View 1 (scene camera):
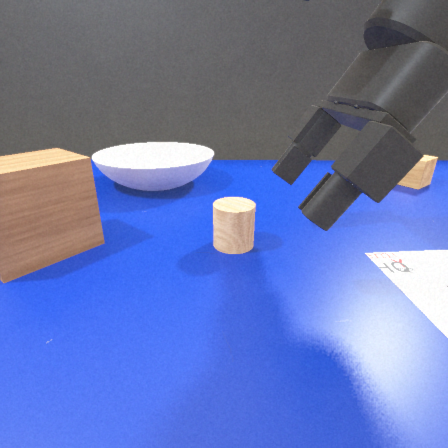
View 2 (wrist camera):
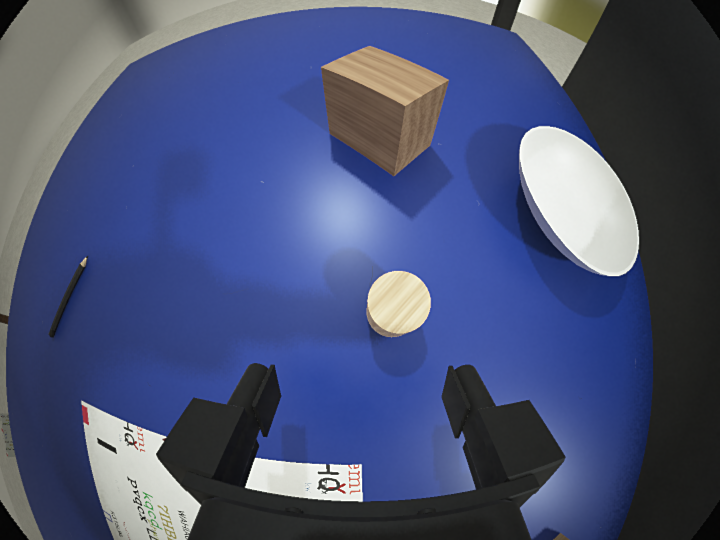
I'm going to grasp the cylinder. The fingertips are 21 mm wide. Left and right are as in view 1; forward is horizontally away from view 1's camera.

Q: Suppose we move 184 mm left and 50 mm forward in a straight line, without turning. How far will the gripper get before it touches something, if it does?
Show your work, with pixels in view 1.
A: Path of the gripper's tip: (293, 194) to (74, 174)
Height above the table: 52 mm to 52 mm
After 167 mm, a finger hits the block at (69, 183).
Answer: About 167 mm
